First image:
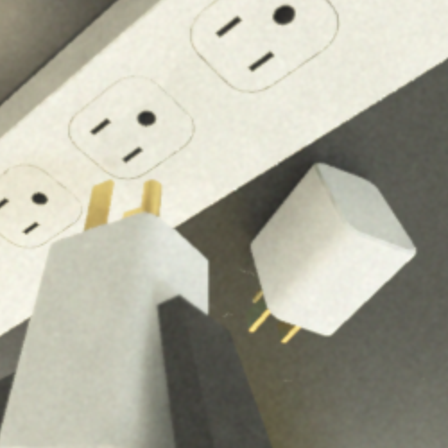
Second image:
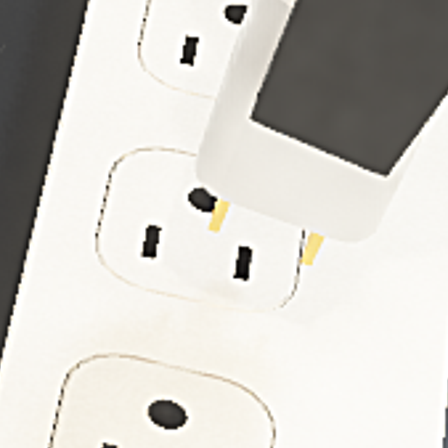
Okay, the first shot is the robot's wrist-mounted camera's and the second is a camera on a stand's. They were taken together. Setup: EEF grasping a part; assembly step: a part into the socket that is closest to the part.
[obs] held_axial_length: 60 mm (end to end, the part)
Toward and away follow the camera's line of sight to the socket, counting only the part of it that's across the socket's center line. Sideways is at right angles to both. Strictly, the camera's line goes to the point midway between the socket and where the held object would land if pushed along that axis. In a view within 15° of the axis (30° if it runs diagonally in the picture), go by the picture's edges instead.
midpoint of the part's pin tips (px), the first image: (134, 190)
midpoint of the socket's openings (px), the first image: (130, 130)
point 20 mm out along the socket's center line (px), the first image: (130, 179)
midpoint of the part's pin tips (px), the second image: (273, 201)
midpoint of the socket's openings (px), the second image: (201, 227)
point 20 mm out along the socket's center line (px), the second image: (229, 121)
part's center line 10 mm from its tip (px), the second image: (291, 160)
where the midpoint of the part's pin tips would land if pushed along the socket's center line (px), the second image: (254, 269)
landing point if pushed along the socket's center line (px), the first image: (134, 159)

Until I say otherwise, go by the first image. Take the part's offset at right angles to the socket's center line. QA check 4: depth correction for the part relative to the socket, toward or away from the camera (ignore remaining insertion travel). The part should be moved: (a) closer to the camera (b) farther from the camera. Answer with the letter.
a

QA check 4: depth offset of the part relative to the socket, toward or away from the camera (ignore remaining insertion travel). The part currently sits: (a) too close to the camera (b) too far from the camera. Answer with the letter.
b

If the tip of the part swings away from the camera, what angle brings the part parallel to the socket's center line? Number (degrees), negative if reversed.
12

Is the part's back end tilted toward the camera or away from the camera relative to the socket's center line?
away

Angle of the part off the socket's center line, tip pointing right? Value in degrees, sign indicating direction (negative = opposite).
7

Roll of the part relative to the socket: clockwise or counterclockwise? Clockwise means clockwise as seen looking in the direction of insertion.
clockwise

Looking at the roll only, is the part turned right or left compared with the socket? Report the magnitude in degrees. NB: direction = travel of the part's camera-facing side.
5° right

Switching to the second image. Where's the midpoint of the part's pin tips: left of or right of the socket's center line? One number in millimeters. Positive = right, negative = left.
8

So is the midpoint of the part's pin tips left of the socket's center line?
no
